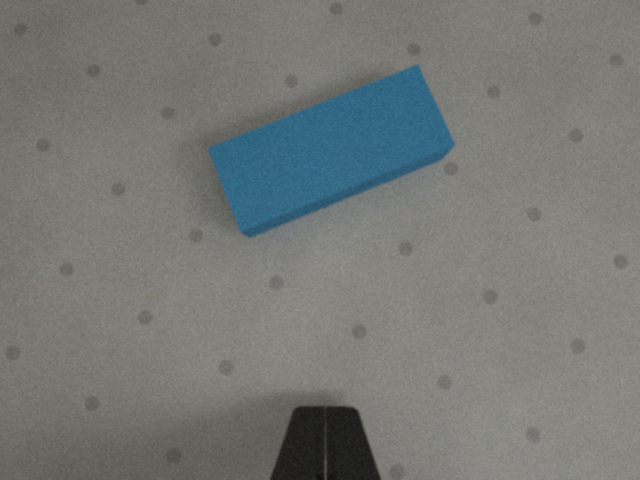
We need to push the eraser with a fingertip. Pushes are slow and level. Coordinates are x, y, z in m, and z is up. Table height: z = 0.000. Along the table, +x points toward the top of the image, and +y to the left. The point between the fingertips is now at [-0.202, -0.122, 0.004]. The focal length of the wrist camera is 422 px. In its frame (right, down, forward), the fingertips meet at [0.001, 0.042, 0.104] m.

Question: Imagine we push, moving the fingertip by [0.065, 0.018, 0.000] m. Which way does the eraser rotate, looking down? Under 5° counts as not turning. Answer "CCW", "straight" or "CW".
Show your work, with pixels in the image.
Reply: The push goes from [325, 411] to [257, 155].
In the image, it goes mostly up.
The center of mass is at [330, 154].
The push's line passes left of the center of mass.
Pushing up, left of the center of mass, turns it clockwise.
Answer: CW
